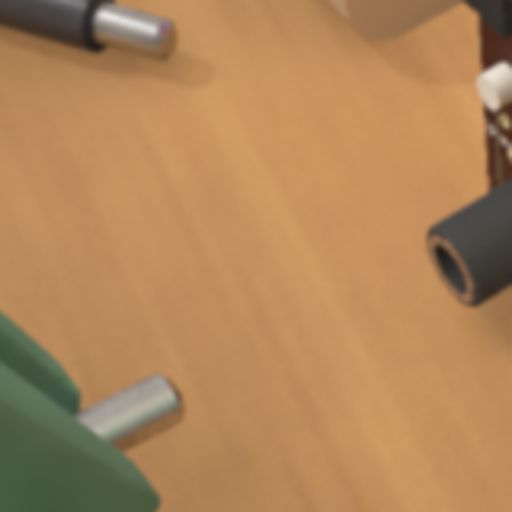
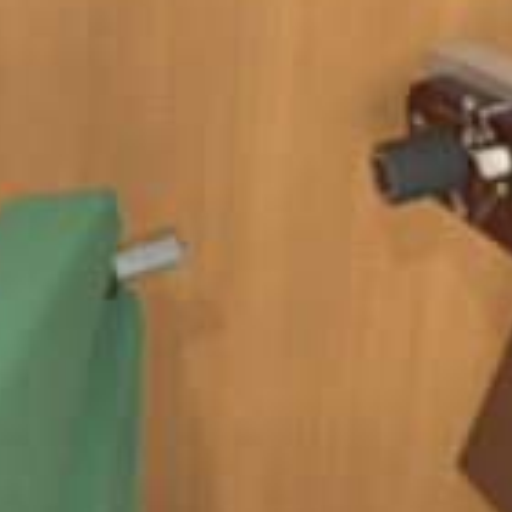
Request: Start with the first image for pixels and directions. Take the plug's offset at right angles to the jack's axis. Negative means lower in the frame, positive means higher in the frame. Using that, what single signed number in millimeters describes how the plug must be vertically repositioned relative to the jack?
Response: -3.4 mm
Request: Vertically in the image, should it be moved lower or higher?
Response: Lower
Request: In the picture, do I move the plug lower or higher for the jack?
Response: Move it lower in the picture.
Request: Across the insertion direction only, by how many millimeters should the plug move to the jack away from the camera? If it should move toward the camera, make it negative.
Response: +4.3 mm
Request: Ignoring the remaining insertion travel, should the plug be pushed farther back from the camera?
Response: Yes.
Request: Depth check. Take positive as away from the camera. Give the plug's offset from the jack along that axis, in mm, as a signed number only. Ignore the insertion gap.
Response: -4.3
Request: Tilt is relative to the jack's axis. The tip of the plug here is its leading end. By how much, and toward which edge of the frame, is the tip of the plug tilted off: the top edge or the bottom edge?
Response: 4° toward the bottom edge
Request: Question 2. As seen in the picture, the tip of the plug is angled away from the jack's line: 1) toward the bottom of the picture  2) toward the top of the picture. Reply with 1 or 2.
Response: 1
